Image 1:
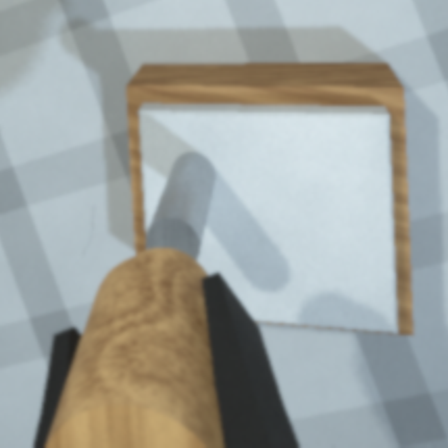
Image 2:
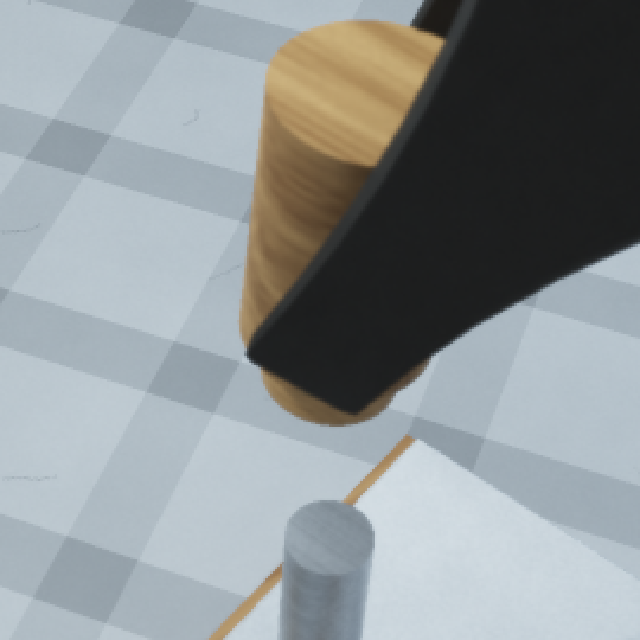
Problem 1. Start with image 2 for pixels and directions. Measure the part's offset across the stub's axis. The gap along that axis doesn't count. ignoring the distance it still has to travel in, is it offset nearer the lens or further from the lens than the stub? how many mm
further from the lens, 4.6 mm
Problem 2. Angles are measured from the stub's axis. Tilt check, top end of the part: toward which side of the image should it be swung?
Left
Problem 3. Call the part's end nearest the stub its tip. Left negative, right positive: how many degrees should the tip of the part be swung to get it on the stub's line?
3°
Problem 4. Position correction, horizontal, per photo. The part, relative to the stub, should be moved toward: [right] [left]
Right
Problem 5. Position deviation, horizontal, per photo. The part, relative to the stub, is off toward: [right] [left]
Left
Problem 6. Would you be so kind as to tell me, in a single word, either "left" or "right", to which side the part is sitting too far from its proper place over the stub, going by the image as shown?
left
